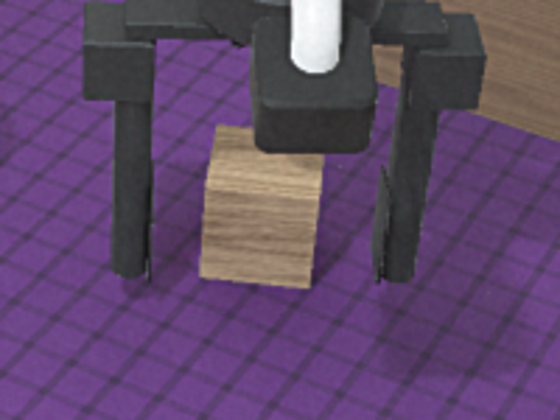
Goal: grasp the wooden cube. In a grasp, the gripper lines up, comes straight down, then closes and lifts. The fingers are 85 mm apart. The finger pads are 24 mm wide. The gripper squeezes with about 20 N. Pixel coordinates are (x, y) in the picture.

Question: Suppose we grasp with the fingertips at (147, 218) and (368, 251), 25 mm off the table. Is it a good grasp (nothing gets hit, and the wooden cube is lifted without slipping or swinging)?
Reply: Yes.
